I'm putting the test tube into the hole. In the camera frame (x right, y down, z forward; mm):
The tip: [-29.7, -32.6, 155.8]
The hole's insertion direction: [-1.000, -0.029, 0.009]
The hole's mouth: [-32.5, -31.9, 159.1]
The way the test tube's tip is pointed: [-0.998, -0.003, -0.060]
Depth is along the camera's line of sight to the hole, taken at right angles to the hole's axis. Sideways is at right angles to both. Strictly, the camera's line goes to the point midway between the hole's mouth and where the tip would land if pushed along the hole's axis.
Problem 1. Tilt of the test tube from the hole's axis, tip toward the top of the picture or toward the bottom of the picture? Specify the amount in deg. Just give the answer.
Down, 1°
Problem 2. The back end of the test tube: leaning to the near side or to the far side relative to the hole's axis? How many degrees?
Far side, 4°
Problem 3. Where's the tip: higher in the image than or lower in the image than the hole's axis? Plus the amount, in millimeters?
Higher, 1.4 mm
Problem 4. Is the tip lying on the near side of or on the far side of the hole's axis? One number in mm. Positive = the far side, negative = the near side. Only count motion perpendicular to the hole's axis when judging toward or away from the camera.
-3.1
